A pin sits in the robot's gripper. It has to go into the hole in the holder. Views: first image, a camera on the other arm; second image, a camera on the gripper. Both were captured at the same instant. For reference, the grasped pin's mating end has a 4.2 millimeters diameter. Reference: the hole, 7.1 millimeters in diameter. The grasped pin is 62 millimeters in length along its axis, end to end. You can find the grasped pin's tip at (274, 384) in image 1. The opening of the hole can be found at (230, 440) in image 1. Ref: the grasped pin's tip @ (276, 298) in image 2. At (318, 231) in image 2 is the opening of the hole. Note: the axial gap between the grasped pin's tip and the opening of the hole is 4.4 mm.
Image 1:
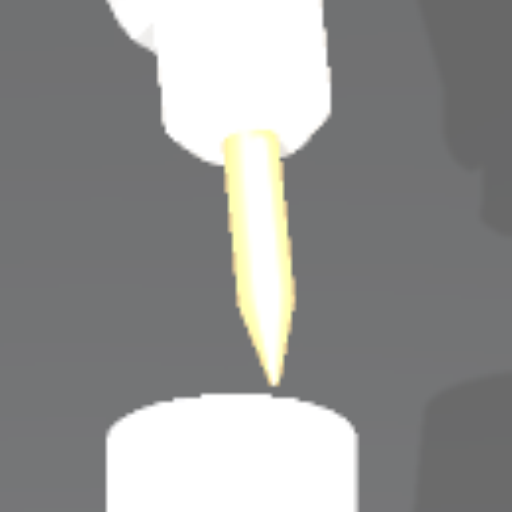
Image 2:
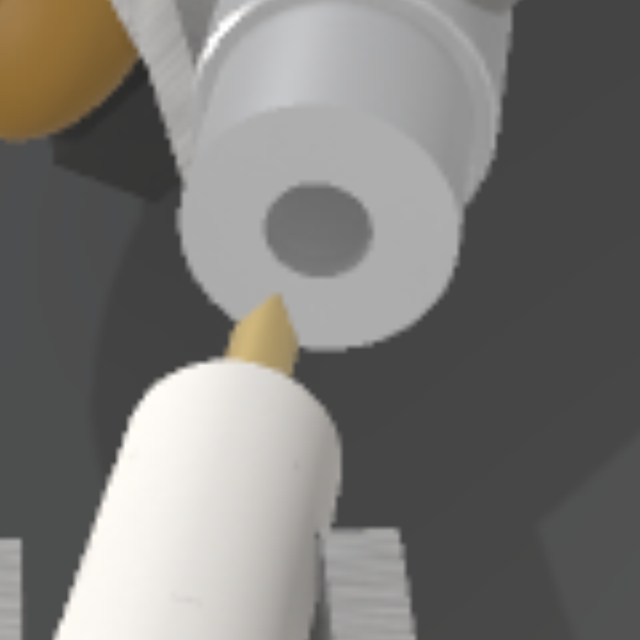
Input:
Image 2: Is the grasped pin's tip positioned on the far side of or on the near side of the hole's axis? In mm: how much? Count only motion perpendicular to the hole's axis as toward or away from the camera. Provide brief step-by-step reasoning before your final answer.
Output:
Image 2: tip at (276, 298), hole at (318, 231)
Image 1: tip at (274, 384), hole at (230, 440)
Let g be the gap along the axis, d the offset away from image 2's camera, and s the offset to the right in image 2
s ≈ -1.7 mm
In image 2 it looks 4.7 mm out along the axis: 0.53 g + 0.85 d + 0.01 s = 4.7
In image 1 it looks 4.1 mm out along the axis: 0.94 g - 0.18 d - 0.29 s = 4.1
Solving: g = 4.4 mm, d = 2.8 mm
Answer: far side, 2.8 mm
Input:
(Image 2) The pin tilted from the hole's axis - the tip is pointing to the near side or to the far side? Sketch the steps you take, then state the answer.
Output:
Tip at (276, 298)
30 mm back along its center line: (210, 542)
If it were straight, that would be at (208, 594)
The difference has a component of 48.9 px to the near side
At about 13.94 px/mm, that's 48.9 / 13.94 = 3.5 mm
Its back end leans asin(3.5 / 30) = 7° that way, so its tip points to the far side
Answer: far side
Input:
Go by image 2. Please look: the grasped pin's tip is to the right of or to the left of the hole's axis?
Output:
left
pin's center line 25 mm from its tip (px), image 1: (242, 60)
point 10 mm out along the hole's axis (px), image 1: (230, 312)
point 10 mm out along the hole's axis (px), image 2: (299, 316)
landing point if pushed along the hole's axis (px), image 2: (285, 261)
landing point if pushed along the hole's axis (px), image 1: (275, 440)
